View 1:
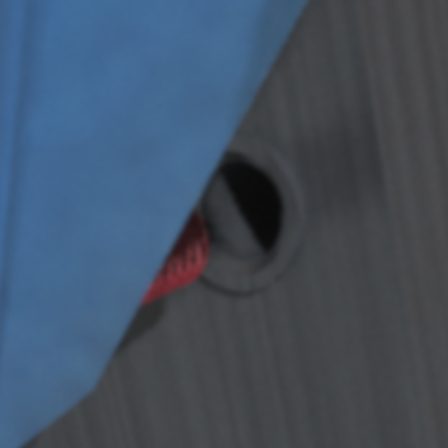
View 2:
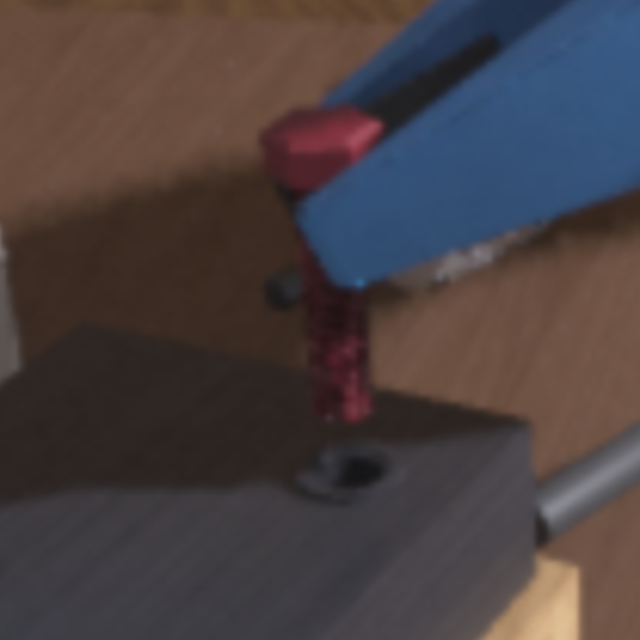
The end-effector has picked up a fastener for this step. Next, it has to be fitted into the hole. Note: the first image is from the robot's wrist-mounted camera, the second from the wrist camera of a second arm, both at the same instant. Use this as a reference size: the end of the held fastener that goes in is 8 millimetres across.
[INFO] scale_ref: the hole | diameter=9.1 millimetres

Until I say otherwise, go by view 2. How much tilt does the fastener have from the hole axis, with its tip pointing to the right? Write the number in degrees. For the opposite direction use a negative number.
0
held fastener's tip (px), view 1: (174, 239)
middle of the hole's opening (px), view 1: (233, 214)
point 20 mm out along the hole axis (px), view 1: (92, 275)
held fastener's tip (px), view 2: (344, 407)
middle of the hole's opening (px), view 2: (348, 467)
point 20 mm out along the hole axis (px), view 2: (336, 329)
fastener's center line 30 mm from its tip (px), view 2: (325, 190)
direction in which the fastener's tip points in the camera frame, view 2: [0.04, 0.84, 0.54]
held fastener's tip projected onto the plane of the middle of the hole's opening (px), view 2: (349, 466)
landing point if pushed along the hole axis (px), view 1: (234, 213)
